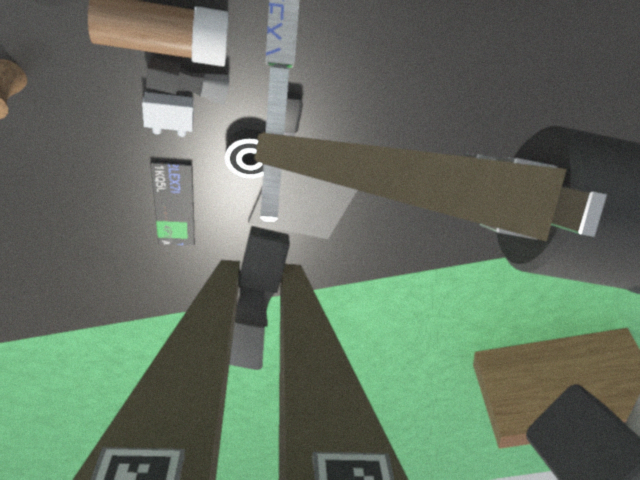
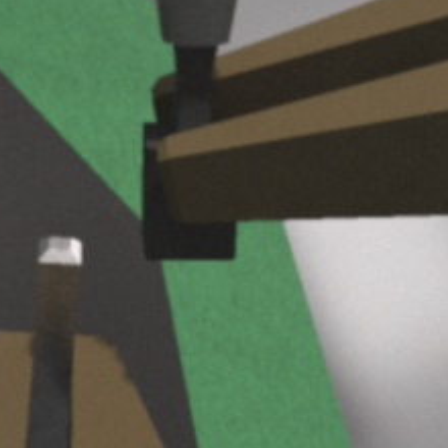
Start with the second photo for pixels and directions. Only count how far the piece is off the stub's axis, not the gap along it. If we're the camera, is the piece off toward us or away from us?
away from us

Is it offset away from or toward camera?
Away

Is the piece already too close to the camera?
No

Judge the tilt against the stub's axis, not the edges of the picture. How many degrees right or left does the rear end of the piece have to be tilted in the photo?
5° right.

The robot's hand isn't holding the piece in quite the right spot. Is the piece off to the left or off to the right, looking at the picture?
It's off to the right.

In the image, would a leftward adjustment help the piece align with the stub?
Yes

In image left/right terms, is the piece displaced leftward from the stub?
No

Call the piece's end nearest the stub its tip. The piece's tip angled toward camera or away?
toward

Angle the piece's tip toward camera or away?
away

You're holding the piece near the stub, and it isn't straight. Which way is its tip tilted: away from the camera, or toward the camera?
toward
